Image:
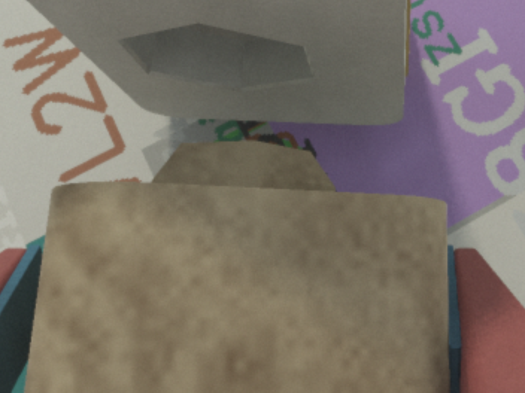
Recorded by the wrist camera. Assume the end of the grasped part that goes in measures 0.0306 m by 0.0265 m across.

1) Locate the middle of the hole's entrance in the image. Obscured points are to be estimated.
[222, 61]
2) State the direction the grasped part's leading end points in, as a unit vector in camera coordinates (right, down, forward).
[0.00, -0.95, 0.32]
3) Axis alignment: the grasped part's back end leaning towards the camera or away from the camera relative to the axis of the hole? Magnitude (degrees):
away, 2 degrees
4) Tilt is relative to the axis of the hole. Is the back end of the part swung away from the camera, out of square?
Yes
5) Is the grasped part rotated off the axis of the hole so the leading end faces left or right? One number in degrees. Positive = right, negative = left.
-3
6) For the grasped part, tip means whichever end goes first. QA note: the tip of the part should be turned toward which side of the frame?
Right
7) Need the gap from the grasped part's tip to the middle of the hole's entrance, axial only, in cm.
1.35 cm
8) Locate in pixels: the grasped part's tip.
[241, 153]
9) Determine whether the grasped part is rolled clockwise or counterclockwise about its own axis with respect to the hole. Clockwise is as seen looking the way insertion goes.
clockwise
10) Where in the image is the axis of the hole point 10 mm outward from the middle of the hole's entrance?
[214, 123]
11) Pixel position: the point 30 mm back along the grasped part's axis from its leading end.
[228, 359]
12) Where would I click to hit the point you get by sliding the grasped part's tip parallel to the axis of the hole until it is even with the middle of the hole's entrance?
[250, 72]
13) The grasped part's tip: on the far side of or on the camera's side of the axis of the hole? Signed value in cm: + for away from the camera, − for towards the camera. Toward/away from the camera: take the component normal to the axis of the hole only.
0.39
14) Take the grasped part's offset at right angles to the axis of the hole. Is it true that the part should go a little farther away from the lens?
No
